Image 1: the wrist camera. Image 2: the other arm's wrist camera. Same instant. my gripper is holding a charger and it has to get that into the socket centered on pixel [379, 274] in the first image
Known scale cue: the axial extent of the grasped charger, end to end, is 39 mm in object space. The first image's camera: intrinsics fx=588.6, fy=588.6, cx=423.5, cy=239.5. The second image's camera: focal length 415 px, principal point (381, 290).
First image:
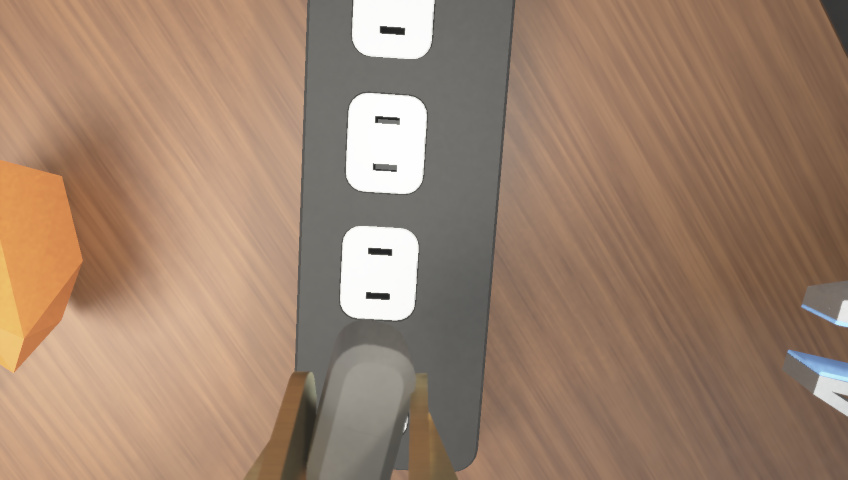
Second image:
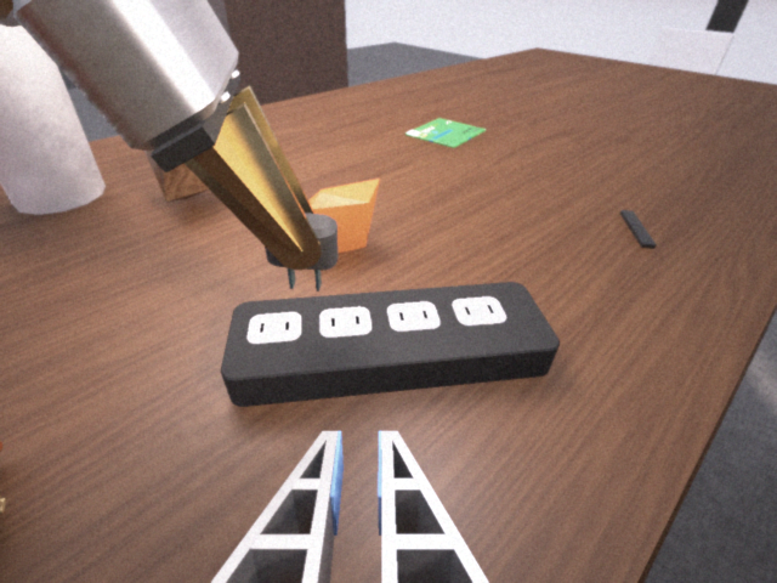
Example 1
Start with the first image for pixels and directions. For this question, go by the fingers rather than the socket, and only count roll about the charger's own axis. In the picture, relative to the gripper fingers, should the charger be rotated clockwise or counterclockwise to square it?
It should be rotated counterclockwise.

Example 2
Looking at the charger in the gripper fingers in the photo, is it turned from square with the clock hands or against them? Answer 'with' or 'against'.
with

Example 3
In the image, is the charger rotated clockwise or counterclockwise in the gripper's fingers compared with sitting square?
clockwise

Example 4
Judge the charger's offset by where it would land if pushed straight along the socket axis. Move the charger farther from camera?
No

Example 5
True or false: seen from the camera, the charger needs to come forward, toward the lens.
True

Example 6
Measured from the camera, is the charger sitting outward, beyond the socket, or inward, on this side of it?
Outward

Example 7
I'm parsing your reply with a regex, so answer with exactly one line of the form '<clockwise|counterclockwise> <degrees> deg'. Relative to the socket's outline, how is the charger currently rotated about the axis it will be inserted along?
clockwise 11 deg

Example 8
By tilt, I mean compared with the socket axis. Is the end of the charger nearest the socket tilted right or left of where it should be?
left

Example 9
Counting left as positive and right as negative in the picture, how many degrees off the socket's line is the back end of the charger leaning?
-5°

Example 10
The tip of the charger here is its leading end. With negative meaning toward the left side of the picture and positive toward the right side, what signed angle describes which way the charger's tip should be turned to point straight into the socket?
+5°

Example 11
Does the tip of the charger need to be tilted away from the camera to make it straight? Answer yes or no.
no

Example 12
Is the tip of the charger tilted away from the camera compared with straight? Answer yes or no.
yes

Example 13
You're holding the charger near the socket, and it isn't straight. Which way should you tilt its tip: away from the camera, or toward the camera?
toward
